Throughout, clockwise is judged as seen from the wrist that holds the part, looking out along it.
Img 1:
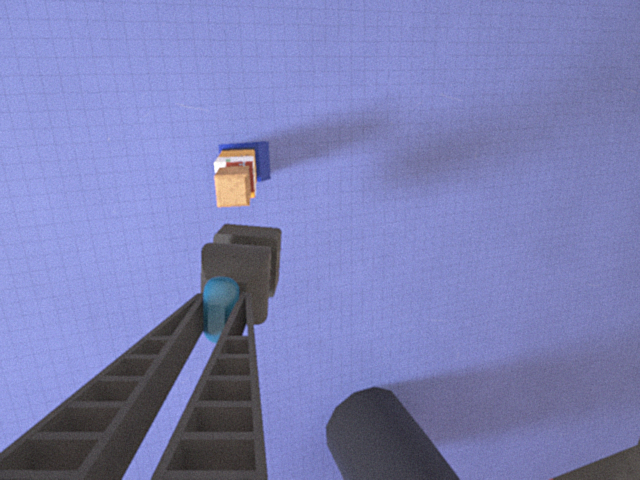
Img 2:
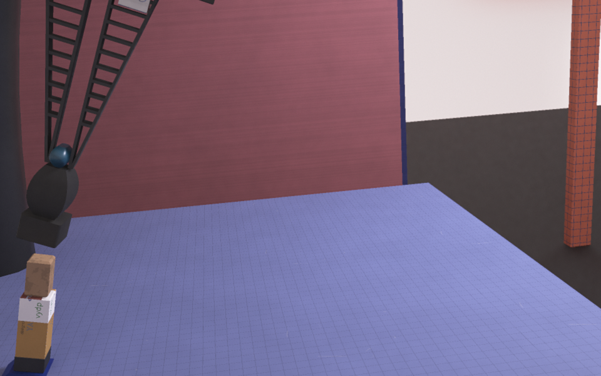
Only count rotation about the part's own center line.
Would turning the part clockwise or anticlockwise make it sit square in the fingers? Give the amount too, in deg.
anticlockwise, 5.7°

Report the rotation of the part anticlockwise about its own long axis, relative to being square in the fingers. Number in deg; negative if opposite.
-5.7
